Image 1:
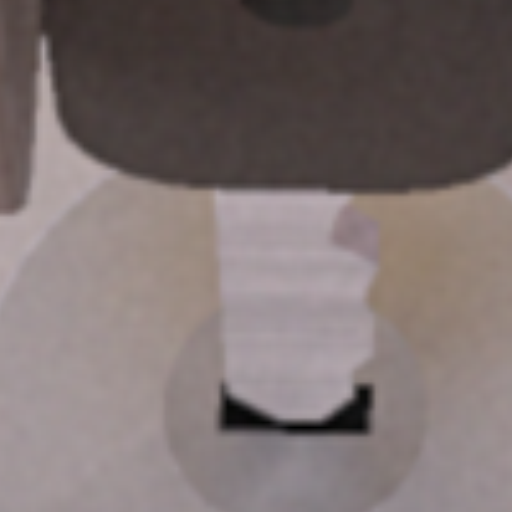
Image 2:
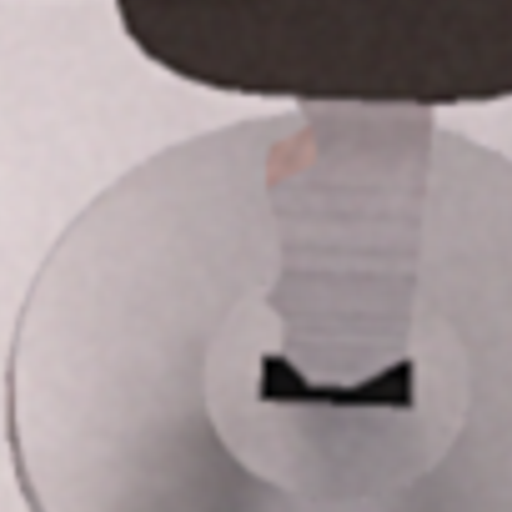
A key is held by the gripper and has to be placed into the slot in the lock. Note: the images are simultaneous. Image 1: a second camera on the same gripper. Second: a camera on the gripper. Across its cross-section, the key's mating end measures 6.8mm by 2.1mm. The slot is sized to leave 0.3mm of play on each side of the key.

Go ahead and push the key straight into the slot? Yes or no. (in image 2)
Yes. It's lined up and straight, so slide it straight in.

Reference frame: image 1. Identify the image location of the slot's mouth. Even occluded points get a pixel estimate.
[295, 408]

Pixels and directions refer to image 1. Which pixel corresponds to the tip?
[300, 399]

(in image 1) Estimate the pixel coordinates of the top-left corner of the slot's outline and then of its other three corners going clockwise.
[220, 380], [373, 384], [371, 436], [217, 432]

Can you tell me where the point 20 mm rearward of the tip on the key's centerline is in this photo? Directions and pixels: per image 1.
[299, 207]

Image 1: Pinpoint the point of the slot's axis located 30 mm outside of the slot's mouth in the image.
[293, 103]

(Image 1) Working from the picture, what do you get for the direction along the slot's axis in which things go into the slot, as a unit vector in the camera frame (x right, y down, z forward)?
[0.02, 0.28, 0.96]

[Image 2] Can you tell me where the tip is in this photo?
[333, 365]

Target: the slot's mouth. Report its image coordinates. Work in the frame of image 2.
[336, 381]

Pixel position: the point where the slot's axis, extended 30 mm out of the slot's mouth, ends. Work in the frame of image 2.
[362, 7]

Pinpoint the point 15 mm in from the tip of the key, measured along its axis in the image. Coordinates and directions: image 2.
[344, 194]

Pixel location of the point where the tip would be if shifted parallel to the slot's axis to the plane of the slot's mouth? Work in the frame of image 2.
[332, 379]

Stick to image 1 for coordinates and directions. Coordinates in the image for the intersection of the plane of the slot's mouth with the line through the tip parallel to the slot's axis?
[300, 410]
